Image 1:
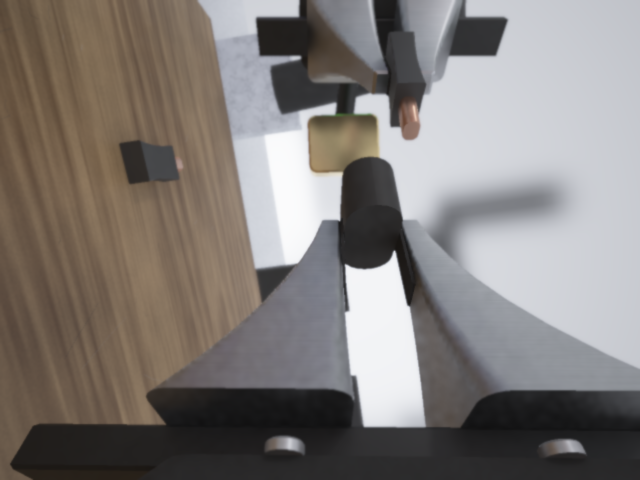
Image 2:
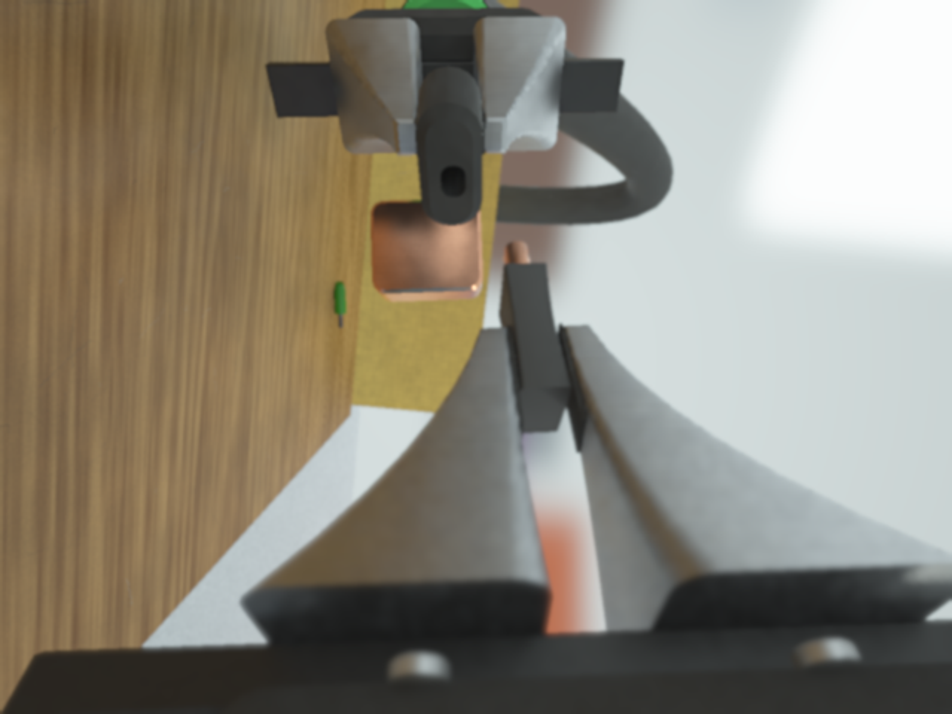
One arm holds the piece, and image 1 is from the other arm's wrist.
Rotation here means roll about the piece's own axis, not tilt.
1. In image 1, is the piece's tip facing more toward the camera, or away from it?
toward
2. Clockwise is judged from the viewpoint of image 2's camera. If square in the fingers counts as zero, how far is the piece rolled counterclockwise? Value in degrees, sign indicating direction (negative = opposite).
-3
